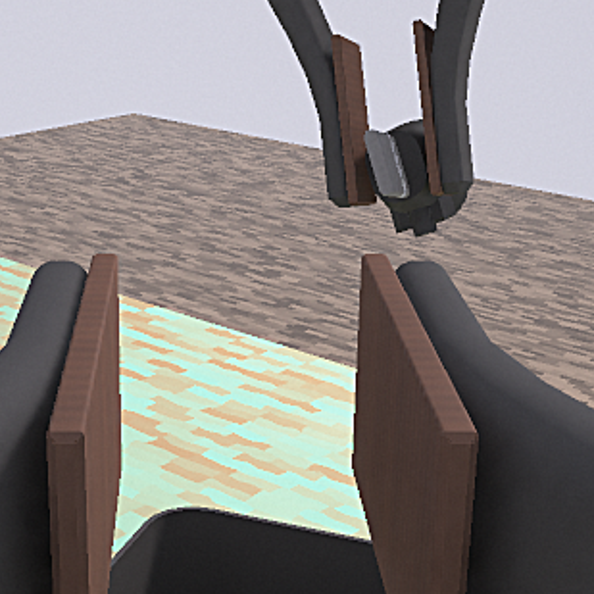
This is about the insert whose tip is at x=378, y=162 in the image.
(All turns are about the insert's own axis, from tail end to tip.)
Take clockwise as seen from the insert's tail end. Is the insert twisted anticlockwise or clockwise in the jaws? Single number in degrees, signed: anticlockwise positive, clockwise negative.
-11

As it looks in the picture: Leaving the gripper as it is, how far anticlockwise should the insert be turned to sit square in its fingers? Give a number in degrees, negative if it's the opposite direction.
-11
